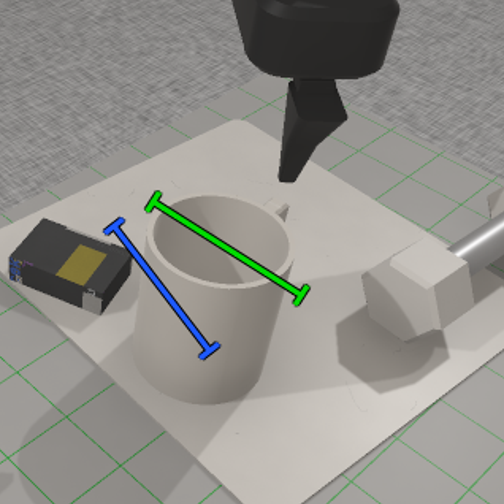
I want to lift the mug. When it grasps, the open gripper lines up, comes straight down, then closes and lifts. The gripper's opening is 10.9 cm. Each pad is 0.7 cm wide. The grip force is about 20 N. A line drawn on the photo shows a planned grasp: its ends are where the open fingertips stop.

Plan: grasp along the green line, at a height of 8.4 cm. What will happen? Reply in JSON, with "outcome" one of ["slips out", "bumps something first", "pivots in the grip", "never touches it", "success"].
{"outcome": "success"}
